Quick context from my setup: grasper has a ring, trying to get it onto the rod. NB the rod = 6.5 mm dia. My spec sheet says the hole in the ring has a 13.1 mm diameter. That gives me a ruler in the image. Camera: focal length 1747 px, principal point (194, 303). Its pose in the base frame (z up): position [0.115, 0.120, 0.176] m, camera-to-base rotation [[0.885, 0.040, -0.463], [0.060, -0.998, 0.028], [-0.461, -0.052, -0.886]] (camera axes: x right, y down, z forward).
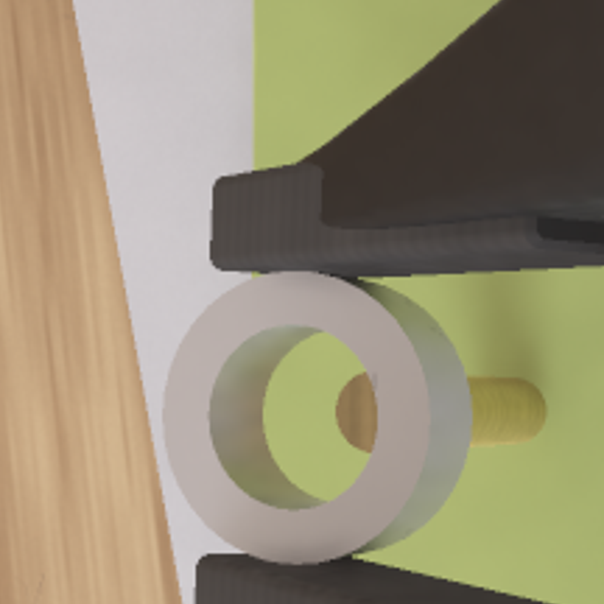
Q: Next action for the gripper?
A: It's lined up and straight, so push it straight on.
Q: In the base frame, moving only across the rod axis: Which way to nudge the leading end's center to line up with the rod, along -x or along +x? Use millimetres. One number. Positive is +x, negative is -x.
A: -0.7
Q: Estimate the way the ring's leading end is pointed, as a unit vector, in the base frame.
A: [0.00, 0.00, -1.00]
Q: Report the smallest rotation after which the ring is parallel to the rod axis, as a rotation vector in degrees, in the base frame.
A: [0, 0, 0]
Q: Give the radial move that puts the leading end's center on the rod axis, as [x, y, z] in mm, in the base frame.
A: [-0.7, 0.2, 0.0]
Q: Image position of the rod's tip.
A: (373, 412)
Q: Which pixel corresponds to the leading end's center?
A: (341, 415)
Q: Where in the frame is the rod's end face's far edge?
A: (335, 412)
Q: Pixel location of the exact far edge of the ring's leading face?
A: (219, 417)
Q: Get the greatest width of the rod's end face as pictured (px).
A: 82
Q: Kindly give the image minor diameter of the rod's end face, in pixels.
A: 76
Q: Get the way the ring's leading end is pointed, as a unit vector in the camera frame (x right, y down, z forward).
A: [0.46, 0.05, 0.89]
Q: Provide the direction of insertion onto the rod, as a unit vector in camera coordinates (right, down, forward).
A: [0.46, 0.05, 0.89]
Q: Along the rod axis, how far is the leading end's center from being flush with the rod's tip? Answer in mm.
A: 8.2 mm
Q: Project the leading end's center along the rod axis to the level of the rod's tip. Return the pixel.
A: (381, 415)
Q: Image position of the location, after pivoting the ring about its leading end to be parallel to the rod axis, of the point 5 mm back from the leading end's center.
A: (315, 416)
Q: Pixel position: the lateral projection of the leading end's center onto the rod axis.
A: (333, 412)
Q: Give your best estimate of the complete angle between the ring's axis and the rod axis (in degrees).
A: 0
